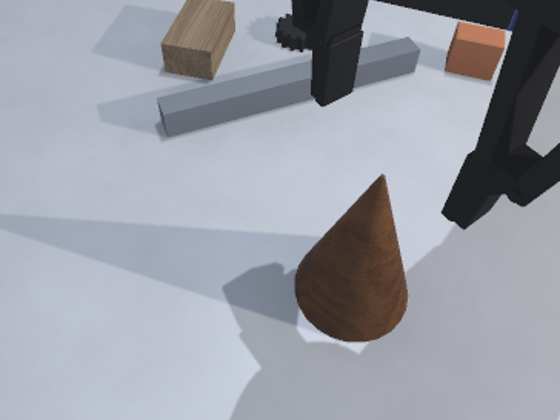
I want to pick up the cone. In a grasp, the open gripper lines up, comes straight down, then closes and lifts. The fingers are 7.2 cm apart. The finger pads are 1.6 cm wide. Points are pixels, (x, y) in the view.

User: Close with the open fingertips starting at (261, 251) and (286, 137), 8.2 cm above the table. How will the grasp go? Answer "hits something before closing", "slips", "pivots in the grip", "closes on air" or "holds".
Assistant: closes on air
